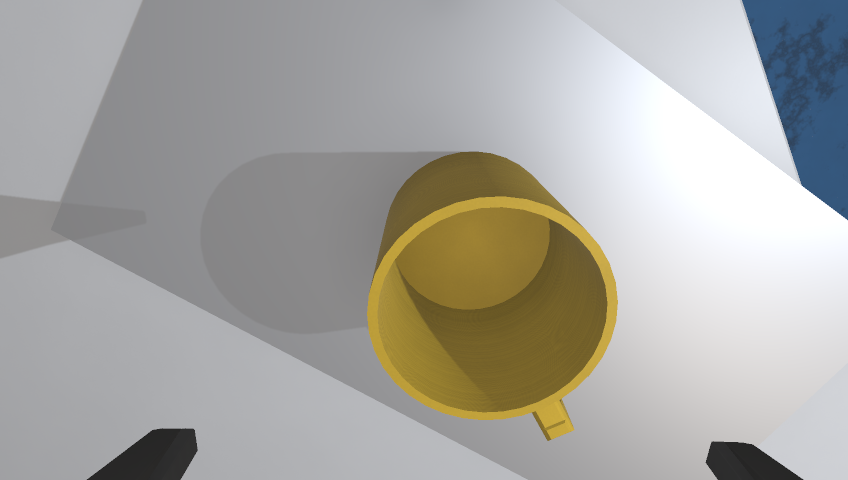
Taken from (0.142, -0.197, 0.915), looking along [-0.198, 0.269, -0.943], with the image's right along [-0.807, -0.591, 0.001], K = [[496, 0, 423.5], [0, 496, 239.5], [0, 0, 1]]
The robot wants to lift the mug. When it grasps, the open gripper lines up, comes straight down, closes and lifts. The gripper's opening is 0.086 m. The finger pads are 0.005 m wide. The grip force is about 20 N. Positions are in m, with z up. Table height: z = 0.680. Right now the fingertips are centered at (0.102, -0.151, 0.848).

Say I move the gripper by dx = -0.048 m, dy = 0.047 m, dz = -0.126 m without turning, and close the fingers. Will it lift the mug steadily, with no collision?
Yes.

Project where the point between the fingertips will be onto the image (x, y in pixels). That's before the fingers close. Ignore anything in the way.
(459, 362)

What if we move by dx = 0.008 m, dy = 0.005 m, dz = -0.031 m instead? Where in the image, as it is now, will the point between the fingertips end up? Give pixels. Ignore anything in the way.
(404, 343)

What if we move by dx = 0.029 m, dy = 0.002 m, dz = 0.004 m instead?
(296, 383)

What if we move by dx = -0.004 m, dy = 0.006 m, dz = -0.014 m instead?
(447, 420)

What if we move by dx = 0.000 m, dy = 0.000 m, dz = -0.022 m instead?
(447, 369)

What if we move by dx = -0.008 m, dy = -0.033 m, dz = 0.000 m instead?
(625, 332)

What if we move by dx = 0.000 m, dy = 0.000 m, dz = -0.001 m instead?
(453, 439)
